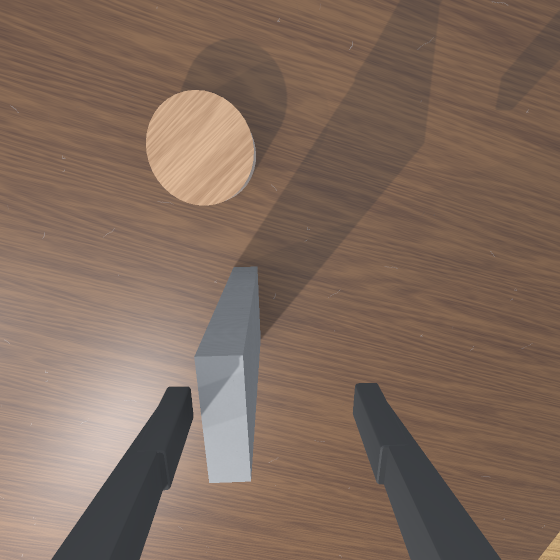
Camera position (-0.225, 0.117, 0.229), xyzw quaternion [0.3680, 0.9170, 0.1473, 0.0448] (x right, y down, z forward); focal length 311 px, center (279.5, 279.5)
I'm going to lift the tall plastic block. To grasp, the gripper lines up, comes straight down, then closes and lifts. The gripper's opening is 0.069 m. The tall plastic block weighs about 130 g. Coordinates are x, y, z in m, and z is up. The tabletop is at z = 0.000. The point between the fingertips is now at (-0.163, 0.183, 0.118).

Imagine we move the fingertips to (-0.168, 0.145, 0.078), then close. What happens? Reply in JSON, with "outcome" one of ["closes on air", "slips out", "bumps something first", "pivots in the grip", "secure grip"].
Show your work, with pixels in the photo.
Open fingertips: (162, 301) and (295, 300)
Their height above the table: 0.078 m
Way in: clear.
The fingers overlap it by 0.049 m from their tips.
Width at the pads: 0.017 m
Once gripped, the pads press on it head-on.
Weight: about 130 g
Center of mass: (239, 345), 0.031 m horizontally from the middle of where it's gripped
The pads can hold that.
Answer: {"outcome": "secure grip"}

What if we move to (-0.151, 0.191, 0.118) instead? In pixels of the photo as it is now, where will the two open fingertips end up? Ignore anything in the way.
(187, 430) and (343, 427)

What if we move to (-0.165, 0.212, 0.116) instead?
(245, 435) and (395, 431)

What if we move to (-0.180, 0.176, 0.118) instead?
(206, 369) and (373, 366)

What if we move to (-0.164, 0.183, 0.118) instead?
(193, 401) and (354, 398)
